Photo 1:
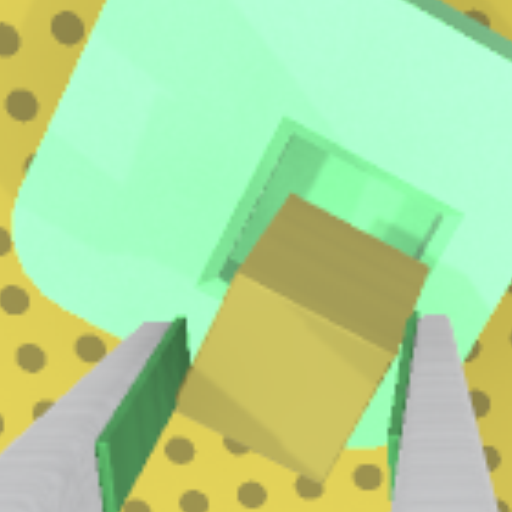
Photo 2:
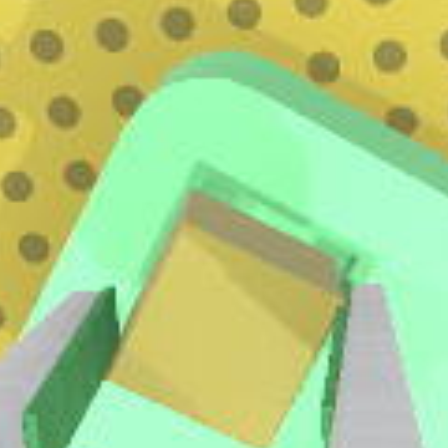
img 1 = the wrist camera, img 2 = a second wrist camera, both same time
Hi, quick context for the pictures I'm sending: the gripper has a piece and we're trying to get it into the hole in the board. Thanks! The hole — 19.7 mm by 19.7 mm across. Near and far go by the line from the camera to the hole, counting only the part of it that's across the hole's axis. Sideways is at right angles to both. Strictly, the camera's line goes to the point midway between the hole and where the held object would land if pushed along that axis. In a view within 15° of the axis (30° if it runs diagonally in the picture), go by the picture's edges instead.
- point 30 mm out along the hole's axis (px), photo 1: x=296, y=337
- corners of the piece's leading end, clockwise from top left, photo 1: x=291, y=191, x=431, y=265, x=364, y=384, x=230, y=314
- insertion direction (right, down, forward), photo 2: [0.01, -0.35, 0.94]
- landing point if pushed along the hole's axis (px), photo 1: x=334, y=273
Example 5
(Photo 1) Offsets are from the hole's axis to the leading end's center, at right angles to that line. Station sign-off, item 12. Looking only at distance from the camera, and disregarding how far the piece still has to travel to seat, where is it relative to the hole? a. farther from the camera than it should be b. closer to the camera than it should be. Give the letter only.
a
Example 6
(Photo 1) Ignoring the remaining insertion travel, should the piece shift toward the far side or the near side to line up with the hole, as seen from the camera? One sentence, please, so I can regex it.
It should shift toward the near side.
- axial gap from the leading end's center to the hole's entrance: 7 mm
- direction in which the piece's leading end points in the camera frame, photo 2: [-0.11, -0.24, 0.96]
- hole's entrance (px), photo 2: x=242, y=292
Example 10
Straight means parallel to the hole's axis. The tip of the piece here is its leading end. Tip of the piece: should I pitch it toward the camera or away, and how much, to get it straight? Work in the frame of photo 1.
Away, 8°
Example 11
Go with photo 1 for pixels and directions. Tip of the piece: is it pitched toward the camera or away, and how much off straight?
Toward, 8°
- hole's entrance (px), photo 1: x=328, y=251
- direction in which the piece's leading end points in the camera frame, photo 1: [0.12, -0.45, 0.89]
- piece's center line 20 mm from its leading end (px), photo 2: x=225, y=333
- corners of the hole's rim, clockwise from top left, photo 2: x=204, y=179, x=358, y=262, x=279, y=400, x=128, y=323
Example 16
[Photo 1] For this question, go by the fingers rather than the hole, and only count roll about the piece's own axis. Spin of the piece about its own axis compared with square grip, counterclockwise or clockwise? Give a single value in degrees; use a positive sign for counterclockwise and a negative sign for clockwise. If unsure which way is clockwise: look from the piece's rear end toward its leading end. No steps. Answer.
-29
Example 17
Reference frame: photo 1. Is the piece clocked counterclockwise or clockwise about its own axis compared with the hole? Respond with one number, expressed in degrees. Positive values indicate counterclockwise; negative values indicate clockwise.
1
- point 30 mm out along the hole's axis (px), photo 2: x=207, y=393
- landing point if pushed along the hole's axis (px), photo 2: x=236, y=271
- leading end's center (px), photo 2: x=228, y=289
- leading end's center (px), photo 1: x=329, y=290
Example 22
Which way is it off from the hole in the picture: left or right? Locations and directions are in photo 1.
Right
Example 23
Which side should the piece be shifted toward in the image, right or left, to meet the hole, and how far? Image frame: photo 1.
Left, 2 mm
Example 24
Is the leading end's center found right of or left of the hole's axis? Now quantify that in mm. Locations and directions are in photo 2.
left, 2 mm
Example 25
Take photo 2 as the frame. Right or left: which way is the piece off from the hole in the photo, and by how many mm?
Left, 2 mm
